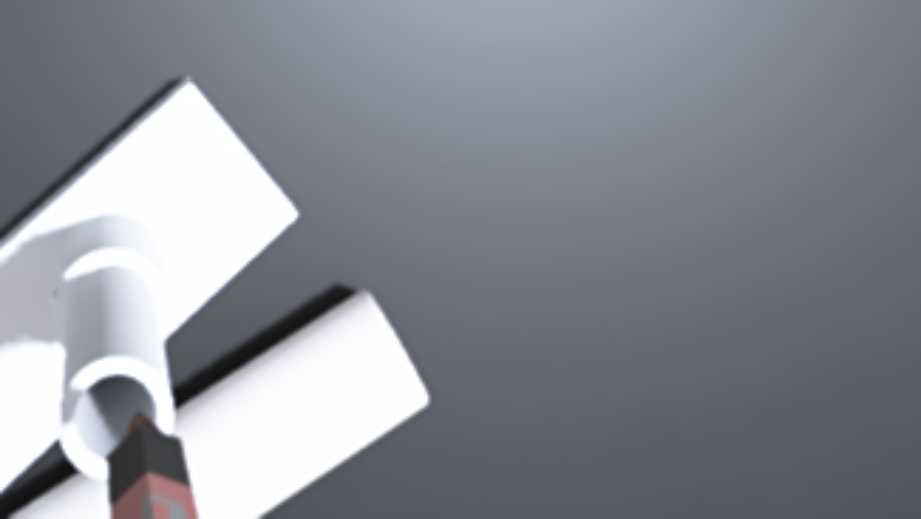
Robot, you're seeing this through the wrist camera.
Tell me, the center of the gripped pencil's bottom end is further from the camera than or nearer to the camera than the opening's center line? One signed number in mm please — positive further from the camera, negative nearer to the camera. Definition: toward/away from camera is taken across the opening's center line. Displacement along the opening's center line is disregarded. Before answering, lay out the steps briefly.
Leading end at (139, 416), opening at (116, 418)
Gap along the axis ≈ 9.4 mm
Pushed straight in, it lands at (136, 382)
Its miss has a component of 33.1 px nearer to the camera
Scale that way ≈ 9.26 px/mm
Offset = 33.1 / 9.26 = 3.6 mm
So: -3.6
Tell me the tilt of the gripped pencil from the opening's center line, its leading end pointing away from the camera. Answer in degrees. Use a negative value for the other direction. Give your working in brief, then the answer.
If it were straight, the gripped pencil would be seen about 21° from end-on
It's seen about 18° from end-on
Its rear end leans 21 - 18 = 3° nearer to the camera, so its leading end points further from the camera
So: 3
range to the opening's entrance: 16.8 cm
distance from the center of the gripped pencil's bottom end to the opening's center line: 4.4 mm
